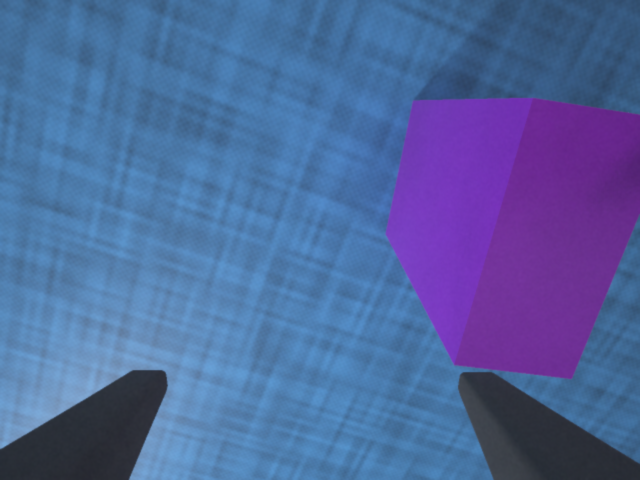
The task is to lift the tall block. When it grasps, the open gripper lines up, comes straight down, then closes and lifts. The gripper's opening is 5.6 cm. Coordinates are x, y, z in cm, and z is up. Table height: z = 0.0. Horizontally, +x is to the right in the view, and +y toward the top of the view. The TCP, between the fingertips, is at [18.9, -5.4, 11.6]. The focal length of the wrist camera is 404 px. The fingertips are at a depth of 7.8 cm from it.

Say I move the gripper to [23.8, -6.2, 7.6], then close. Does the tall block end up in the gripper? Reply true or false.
true
